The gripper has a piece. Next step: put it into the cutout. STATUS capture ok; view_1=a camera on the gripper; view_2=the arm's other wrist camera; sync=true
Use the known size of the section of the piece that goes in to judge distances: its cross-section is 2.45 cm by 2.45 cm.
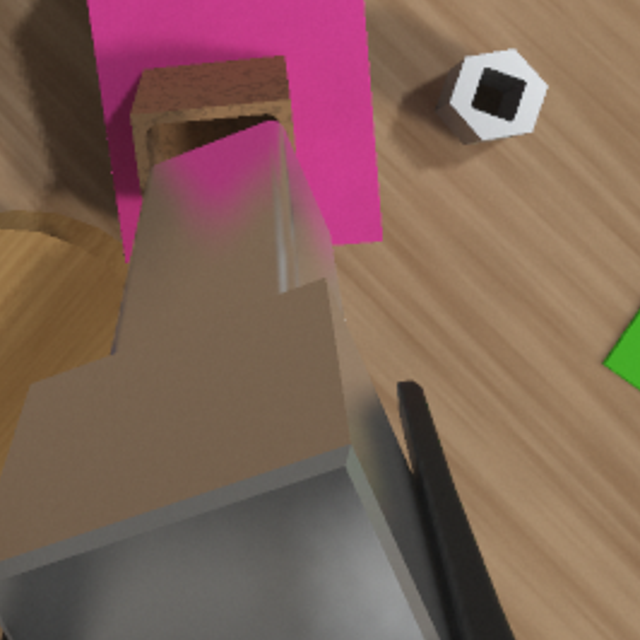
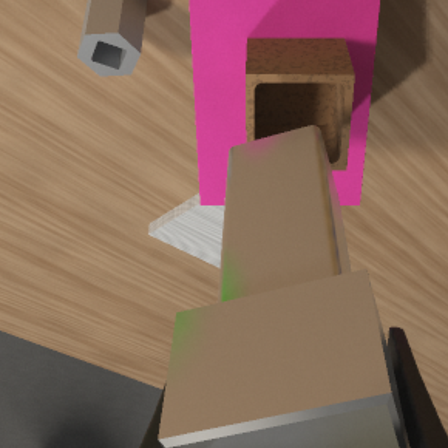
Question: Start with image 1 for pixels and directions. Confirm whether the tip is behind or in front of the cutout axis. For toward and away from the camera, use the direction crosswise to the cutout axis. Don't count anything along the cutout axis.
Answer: In front

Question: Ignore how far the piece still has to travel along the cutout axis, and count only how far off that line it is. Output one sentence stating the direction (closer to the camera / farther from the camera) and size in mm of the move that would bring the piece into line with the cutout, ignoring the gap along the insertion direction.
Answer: Move it 4.9 mm farther from the camera.

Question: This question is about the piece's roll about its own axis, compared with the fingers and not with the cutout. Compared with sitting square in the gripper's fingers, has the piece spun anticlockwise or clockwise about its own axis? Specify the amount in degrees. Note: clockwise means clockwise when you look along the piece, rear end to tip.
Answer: Anticlockwise, 17°

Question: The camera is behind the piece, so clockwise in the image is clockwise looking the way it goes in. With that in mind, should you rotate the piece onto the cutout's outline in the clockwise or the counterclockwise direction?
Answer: Rotate it in the clockwise direction.
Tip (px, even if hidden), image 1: (239, 205)
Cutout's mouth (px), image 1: (218, 182)
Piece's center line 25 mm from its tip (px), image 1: (238, 274)
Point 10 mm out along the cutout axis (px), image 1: (217, 204)
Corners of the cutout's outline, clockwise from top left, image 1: (143, 125), (279, 112), (292, 238), (160, 249)
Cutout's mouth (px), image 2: (298, 124)
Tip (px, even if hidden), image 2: (284, 174)
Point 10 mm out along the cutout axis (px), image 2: (299, 140)
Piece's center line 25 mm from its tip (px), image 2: (287, 227)
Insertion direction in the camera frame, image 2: [0.00, -0.58, 0.81]
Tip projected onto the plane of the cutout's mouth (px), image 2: (282, 138)
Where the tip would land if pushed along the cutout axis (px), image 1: (239, 158)

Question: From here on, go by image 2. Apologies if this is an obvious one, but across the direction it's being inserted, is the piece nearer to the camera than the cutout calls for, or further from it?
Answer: further

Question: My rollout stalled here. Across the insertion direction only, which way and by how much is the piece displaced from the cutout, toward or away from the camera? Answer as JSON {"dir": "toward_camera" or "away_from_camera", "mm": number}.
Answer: {"dir": "away_from_camera", "mm": 3.9}
